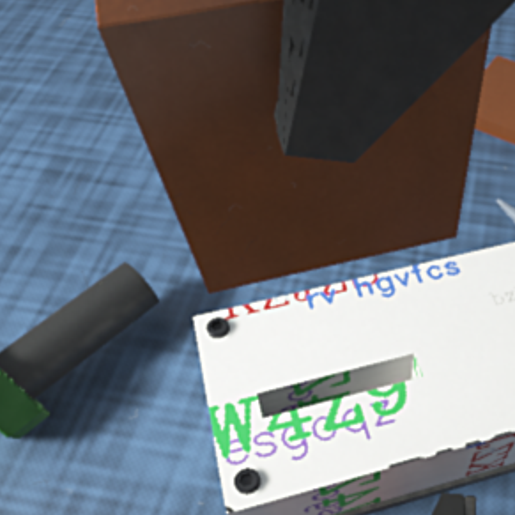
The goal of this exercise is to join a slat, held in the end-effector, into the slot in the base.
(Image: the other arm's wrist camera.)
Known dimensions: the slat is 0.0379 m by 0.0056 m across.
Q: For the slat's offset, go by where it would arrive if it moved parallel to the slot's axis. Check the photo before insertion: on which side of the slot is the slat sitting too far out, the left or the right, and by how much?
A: The right, 1.2 mm
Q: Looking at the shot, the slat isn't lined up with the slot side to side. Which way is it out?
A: Right
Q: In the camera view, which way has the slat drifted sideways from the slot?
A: To the right
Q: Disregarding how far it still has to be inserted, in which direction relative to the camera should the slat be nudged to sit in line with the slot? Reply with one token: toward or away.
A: away
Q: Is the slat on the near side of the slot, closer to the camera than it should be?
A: Yes
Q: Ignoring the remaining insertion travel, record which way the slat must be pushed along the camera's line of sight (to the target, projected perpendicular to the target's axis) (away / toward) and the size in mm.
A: Away, 6.8 mm
